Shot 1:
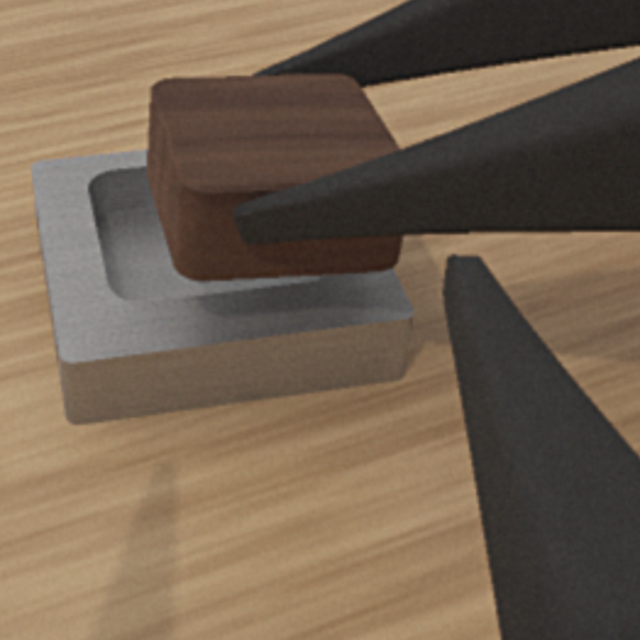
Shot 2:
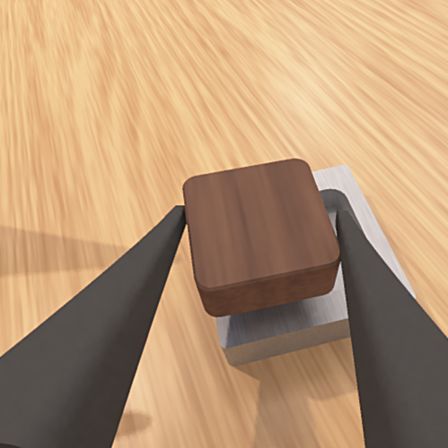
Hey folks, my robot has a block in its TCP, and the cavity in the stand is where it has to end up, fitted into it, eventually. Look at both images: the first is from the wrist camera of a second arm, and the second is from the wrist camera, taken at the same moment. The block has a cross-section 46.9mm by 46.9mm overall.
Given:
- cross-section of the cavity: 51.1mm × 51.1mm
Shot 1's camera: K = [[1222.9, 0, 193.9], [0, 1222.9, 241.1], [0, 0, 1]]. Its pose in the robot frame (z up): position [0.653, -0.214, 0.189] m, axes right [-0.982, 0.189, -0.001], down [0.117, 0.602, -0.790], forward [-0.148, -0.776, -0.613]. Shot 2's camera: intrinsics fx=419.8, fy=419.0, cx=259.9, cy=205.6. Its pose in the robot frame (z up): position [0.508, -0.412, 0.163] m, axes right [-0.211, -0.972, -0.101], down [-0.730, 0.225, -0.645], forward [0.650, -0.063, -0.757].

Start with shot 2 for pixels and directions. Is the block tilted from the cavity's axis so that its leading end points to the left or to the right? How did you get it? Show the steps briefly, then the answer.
Leading end at [259, 249]
20 mm back along its center line: [257, 219]
If it were straight, that would be at [253, 216]
The difference has a component of 3.9 px to the right
At about 2.95 px/mm, that's 3.9 / 2.95 = 1.3 mm
Its back end leans asin(1.3 / 20) = 4° that way, so its leading end points to the left
So: Left

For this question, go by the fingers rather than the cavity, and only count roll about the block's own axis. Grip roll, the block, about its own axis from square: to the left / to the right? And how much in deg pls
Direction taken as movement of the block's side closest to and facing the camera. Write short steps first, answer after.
Across its leading end, its midline runs from [199, 261] to [317, 238]
Square in the fingers, that would run from [199, 247] to [319, 251]
So it's rolled about 15° to the right
So: Right, 15°

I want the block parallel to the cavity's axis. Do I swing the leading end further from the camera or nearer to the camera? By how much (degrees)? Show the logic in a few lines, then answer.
If it were straight, the block would be seen about 35° from end-on
It's seen about 31° from end-on
Its back end leans 35 - 31 = 4° nearer to the camera, so its leading end points further from the camera
So: Nearer, 4°

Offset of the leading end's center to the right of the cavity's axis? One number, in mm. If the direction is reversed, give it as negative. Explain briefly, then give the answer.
Leading end at [259, 249], cavity at [303, 241]
Gap along the axis ≈ 14.8 mm
Pushed straight in, it lands at [263, 270]
Its miss has a component of 43.3 px to the left
Scale that way ≈ 2.43 px/mm
Offset = 43.3 / 2.43 = 17.8 mm
So: -17.8

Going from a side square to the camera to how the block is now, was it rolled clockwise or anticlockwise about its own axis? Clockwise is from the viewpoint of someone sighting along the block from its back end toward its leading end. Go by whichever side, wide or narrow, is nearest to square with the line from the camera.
Anticlockwise

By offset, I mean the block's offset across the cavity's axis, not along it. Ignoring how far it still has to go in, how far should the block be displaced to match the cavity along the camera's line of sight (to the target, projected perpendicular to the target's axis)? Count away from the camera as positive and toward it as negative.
+12.2 mm

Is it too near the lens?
Yes

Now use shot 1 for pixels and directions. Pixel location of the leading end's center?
[266, 215]

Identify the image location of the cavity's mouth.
[206, 222]

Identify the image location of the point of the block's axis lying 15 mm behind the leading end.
[273, 154]

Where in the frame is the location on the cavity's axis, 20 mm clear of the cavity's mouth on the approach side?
[206, 150]

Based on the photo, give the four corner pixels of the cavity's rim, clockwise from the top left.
[84, 172], [285, 150], [343, 277], [112, 306]

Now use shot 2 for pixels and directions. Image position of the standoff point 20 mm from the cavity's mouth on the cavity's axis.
[302, 211]

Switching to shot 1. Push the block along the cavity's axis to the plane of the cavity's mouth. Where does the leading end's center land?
[264, 269]

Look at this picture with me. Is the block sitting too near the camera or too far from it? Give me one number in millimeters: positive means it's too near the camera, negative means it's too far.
+16.9 mm
